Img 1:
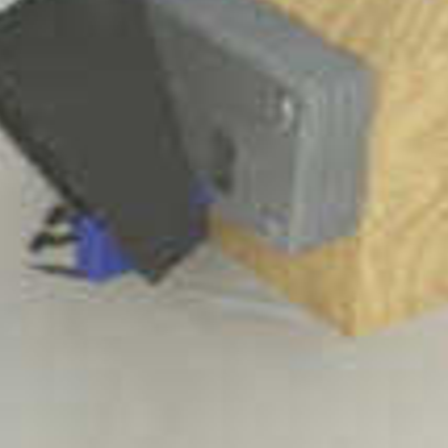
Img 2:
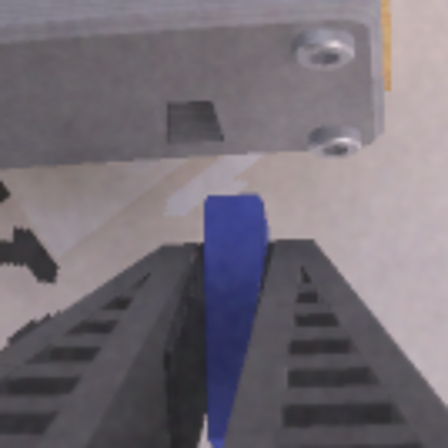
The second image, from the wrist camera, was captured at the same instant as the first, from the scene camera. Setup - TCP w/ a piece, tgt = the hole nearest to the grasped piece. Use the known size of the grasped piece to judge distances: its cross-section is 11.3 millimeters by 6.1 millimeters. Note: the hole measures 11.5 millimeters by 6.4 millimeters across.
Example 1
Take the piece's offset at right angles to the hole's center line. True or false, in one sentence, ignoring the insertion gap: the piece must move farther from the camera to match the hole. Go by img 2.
False, it must not move farther from the camera.
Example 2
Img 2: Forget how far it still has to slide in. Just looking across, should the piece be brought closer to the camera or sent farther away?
closer
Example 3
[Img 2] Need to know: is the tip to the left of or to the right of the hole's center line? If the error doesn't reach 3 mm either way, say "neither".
Right
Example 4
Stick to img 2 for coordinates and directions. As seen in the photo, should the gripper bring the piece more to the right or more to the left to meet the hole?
It should bring it more to the left.
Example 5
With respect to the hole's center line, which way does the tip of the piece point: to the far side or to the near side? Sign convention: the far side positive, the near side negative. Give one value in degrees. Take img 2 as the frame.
0.0
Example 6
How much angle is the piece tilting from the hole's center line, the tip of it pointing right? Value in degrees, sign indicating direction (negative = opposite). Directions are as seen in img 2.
0.0
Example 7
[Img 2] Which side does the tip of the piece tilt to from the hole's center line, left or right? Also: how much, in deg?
0.0°
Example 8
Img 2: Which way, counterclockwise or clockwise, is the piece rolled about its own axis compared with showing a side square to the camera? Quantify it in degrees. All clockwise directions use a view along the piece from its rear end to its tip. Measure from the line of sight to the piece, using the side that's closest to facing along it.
Counterclockwise, 4.4°
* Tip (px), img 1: (200, 210)
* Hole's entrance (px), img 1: (221, 161)
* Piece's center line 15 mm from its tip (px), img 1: (135, 233)
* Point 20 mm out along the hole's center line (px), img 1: (135, 190)
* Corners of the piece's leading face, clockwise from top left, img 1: (193, 178), (213, 192), (207, 241), (188, 228)
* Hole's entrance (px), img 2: (188, 123)
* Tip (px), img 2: (237, 209)
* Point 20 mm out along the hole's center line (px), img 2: (190, 308)
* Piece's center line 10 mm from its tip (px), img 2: (239, 300)
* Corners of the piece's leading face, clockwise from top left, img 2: (207, 194), (258, 192), (265, 223), (217, 225)
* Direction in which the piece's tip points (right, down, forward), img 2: [-0.03, -0.97, 0.23]
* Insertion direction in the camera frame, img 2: [-0.03, -0.97, 0.23]
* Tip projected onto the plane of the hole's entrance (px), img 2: (235, 139)
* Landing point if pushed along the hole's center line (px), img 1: (234, 198)
